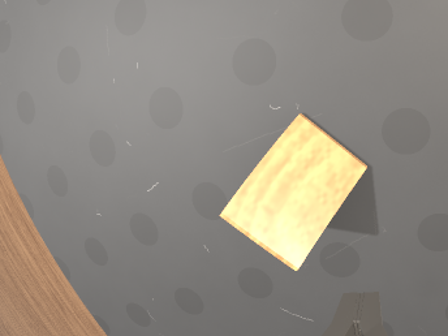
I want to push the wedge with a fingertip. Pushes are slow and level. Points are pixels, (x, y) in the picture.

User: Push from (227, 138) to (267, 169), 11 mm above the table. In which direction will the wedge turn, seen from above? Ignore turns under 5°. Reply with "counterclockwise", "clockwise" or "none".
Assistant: none
